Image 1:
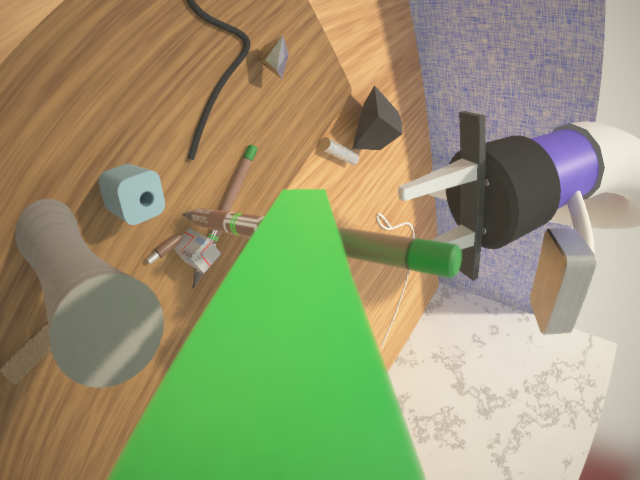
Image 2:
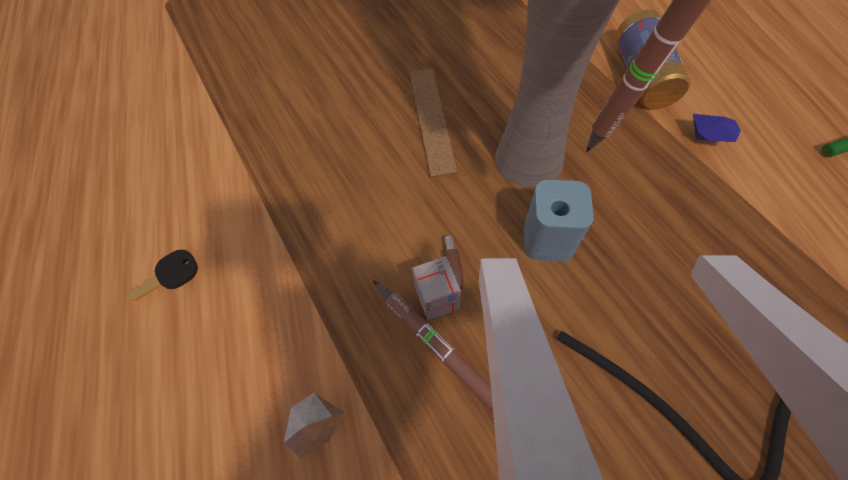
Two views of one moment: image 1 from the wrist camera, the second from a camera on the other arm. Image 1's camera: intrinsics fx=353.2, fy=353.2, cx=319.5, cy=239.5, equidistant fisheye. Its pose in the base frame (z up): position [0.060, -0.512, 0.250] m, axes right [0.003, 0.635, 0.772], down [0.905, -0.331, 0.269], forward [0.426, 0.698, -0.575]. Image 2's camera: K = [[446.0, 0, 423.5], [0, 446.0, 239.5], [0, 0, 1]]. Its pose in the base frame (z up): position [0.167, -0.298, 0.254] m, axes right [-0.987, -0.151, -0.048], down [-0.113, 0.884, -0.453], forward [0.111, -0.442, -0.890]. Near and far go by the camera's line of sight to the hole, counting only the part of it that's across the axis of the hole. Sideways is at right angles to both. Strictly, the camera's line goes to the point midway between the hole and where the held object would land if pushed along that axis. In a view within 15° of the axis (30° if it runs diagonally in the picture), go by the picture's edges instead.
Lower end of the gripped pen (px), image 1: x=183, y=214
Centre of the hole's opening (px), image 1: x=146, y=199
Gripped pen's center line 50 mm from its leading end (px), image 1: x=242, y=224
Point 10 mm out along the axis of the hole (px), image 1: x=153, y=202
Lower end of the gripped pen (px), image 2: x=587, y=151
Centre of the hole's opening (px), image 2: x=560, y=207
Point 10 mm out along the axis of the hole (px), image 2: x=564, y=197
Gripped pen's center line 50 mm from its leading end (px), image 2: x=646, y=64
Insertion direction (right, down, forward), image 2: [0.05, 0.45, 0.89]
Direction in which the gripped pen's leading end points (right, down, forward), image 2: [-0.08, 0.41, 0.91]
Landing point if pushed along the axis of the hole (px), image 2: x=562, y=207
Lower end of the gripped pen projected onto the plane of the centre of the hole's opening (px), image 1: x=146, y=197

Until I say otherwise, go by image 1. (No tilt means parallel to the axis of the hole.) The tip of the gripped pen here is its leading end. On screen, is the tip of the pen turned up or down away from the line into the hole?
down

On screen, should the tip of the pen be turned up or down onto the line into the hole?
up

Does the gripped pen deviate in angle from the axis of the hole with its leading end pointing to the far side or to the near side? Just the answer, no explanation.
Far side

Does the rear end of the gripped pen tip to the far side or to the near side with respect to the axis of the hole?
Near side

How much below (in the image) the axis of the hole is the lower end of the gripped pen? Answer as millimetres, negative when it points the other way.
-1

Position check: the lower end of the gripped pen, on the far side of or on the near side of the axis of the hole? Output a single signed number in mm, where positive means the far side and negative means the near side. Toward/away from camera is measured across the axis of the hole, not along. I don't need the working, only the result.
-1

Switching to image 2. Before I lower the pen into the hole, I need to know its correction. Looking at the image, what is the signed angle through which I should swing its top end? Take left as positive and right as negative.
8°

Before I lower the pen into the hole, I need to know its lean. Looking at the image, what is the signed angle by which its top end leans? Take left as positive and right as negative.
-8°
